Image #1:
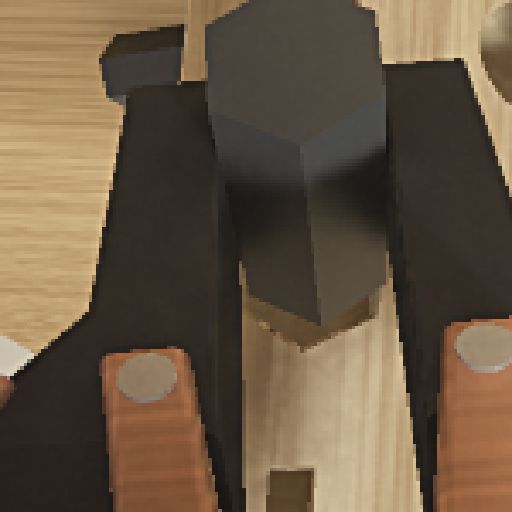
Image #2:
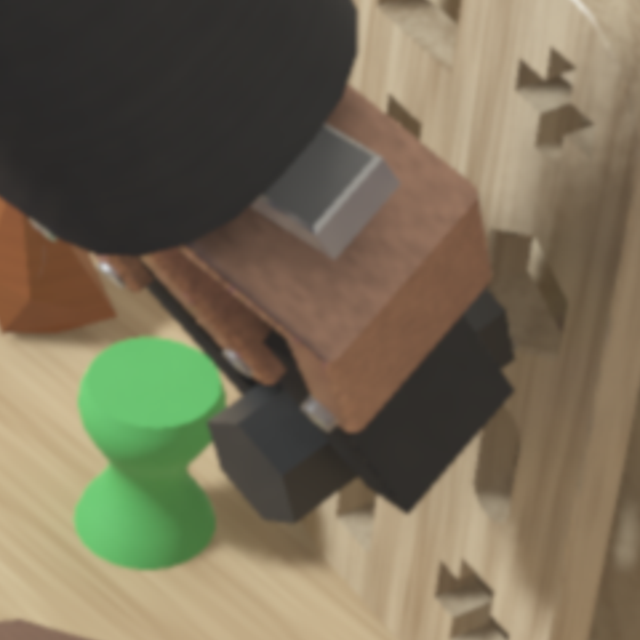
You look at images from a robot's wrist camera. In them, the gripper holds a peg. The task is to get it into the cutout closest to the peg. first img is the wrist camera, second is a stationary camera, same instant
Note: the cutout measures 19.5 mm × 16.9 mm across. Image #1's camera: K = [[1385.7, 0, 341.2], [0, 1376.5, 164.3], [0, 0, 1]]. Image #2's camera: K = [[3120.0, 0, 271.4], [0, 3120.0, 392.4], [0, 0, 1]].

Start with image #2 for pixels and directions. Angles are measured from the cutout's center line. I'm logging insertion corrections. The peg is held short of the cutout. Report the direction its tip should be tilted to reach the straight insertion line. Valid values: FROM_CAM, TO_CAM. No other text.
FROM_CAM

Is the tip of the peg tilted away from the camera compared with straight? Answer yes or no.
no

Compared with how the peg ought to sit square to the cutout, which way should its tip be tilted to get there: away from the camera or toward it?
Away from the camera

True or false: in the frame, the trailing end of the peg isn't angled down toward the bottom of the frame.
False

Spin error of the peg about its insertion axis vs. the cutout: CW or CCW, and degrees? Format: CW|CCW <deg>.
CCW 8

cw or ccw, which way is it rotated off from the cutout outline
ccw

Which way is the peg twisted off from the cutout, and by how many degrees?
Counterclockwise, 8°
